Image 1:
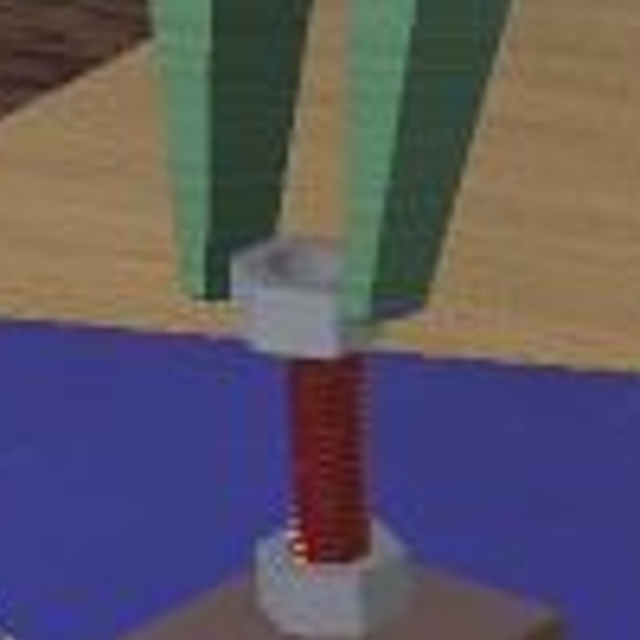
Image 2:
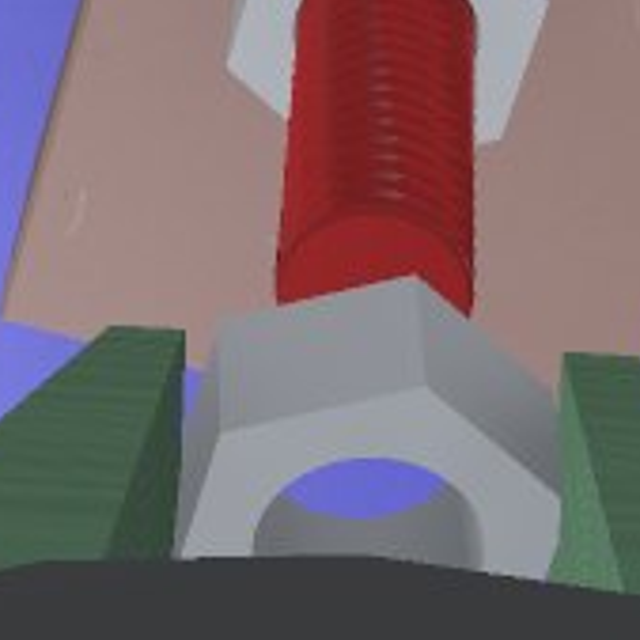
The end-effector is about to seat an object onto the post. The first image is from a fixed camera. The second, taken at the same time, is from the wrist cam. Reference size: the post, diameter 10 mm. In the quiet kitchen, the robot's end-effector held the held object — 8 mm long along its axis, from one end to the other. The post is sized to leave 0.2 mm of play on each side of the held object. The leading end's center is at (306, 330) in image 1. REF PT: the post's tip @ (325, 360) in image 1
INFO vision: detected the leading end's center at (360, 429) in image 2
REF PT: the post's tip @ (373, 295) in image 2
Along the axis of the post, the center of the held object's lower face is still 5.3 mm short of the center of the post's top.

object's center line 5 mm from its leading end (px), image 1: (307, 291)
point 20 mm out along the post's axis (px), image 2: (360, 578)
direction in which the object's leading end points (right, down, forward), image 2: [-0.01, -0.39, 0.92]
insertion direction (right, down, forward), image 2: [0.07, -0.39, 0.92]
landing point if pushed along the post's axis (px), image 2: (363, 361)
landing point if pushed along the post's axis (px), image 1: (308, 371)

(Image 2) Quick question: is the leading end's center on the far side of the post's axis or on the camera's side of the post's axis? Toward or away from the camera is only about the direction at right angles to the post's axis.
far side

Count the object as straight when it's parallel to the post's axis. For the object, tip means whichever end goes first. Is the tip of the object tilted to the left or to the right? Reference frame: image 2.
The tip is tilted to the left.

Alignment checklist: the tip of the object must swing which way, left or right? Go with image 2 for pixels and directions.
right
